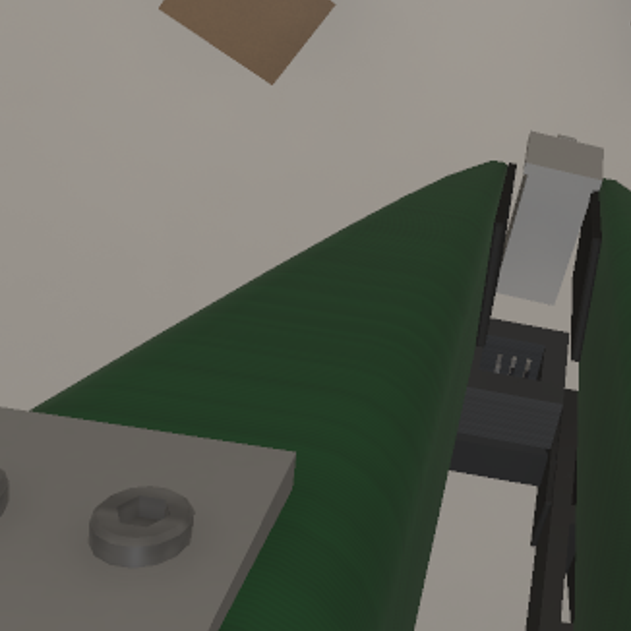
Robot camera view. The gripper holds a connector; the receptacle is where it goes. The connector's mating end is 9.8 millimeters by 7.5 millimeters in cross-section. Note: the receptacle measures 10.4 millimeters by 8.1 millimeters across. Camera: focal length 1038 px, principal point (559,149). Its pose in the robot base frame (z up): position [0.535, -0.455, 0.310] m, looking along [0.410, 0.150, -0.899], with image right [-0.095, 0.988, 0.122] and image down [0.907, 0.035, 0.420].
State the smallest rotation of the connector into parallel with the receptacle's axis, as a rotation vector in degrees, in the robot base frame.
[1, 0, 3]
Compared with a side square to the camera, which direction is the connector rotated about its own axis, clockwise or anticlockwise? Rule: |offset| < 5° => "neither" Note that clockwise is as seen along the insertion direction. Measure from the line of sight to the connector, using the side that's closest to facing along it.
anticlockwise
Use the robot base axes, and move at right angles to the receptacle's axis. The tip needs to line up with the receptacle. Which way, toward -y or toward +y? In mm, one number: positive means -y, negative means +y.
-0.4
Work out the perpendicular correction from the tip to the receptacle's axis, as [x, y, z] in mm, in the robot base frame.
[0.3, 0.4, 1.3]
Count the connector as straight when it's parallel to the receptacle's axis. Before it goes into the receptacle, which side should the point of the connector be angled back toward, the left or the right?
It should be angled back toward the right.
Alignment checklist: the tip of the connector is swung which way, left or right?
left
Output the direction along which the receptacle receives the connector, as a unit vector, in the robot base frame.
[0.98, -0.07, -0.21]
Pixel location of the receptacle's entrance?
(512,357)
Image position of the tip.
(525,284)
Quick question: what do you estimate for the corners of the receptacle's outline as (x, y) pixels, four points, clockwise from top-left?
(485,334), (545,345), (540,381), (479,369)
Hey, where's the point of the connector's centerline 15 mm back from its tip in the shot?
(547,214)
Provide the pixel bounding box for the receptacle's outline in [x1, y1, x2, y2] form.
[479, 334, 545, 381]
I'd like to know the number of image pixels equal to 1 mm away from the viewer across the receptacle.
4.4
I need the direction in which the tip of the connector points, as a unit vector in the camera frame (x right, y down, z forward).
[-0.24, 0.78, 0.57]
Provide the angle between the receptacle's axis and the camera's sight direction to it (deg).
43
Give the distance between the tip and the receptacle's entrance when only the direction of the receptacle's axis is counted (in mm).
15.8
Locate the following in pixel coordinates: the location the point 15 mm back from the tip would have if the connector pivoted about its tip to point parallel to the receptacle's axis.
(542,213)
